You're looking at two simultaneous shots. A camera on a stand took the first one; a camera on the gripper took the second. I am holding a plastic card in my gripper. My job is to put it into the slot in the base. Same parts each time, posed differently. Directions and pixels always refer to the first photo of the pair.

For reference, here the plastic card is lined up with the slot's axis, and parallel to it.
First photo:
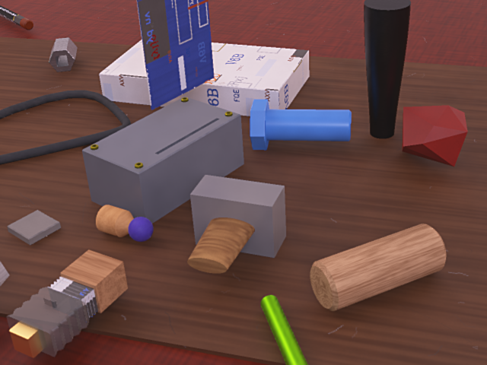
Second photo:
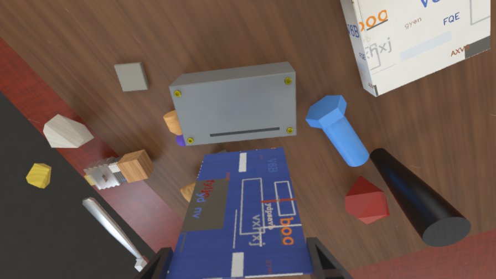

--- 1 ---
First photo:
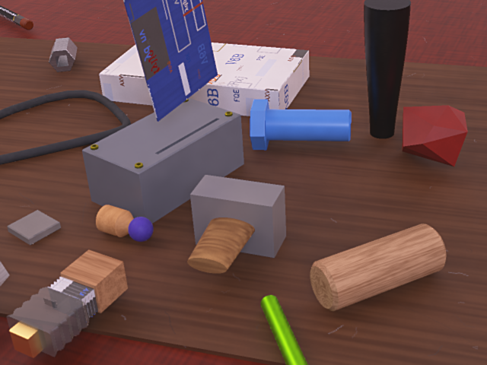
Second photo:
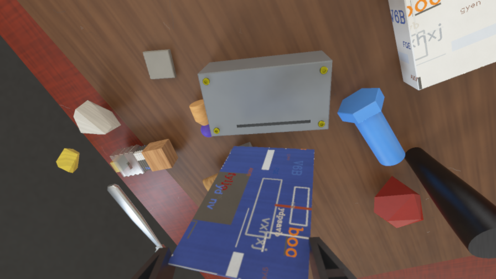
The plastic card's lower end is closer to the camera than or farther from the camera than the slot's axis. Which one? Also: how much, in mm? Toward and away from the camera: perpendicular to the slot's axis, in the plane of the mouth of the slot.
3.8 mm closer

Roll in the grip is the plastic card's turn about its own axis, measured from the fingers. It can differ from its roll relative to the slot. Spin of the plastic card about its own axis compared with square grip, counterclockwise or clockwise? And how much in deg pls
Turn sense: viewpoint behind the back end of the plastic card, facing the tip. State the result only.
0 deg

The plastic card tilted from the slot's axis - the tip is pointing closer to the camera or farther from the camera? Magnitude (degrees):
8 deg farther
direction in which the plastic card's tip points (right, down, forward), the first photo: [0.16, 0.76, 0.63]

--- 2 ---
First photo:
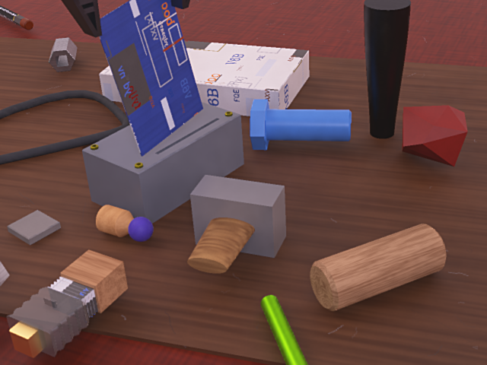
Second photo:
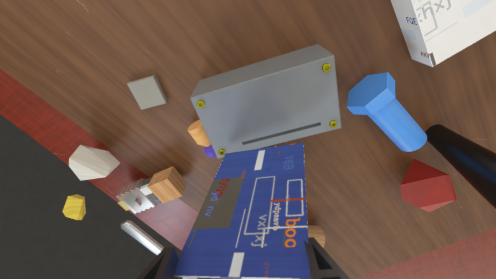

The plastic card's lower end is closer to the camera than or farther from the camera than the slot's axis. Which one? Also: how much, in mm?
11.2 mm closer

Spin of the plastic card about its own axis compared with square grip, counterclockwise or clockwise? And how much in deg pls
9 deg counterclockwise

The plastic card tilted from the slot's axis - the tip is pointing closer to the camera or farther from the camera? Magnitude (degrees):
4 deg farther
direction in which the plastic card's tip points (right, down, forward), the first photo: [0.21, 0.78, 0.59]
